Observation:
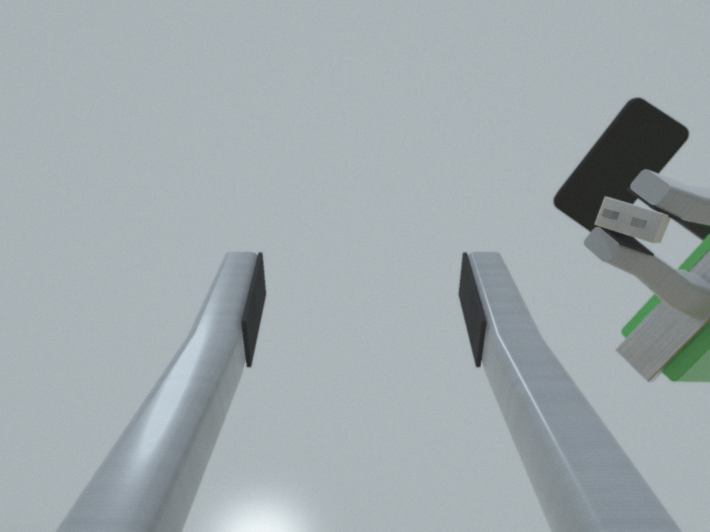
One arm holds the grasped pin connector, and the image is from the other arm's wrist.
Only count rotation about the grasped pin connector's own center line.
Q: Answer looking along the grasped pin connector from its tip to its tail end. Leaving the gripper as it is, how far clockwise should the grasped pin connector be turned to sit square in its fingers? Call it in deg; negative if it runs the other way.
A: +19.5
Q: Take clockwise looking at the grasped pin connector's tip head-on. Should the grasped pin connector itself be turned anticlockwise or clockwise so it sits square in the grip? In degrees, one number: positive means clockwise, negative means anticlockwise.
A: +19.5
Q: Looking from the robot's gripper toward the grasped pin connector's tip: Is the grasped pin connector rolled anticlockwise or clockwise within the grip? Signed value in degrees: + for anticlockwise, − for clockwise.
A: -19.5
